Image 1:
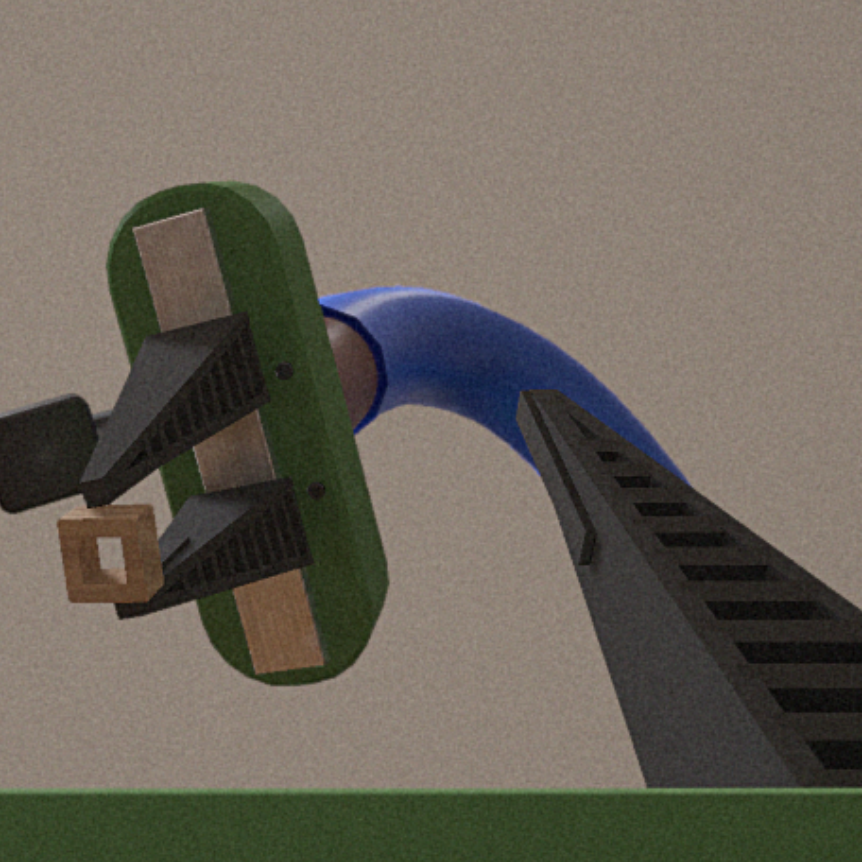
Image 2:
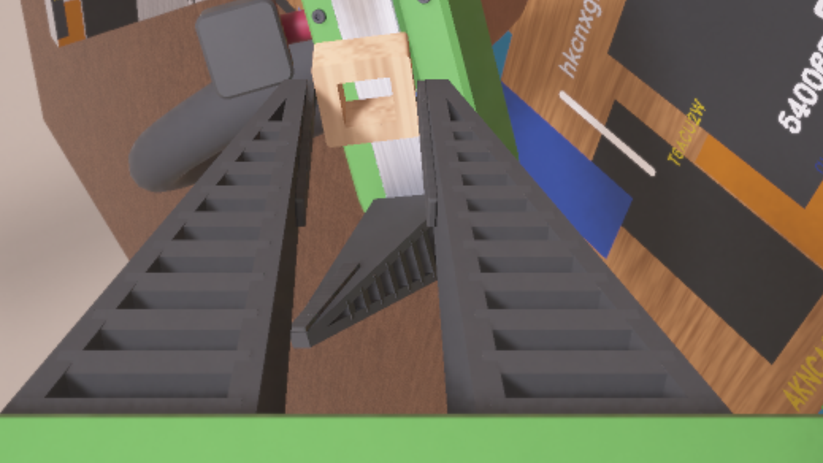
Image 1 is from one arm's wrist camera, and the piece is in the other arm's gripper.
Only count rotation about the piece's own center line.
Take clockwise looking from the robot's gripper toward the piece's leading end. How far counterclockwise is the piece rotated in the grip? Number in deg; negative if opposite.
8.4
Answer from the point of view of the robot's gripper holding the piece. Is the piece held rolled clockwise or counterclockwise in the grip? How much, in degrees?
Counterclockwise, 8.4°
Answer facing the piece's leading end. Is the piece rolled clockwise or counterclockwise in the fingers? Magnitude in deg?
Clockwise, 8.4°
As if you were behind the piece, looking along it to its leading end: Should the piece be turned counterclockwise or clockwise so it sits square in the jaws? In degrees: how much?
Clockwise, 8.4°
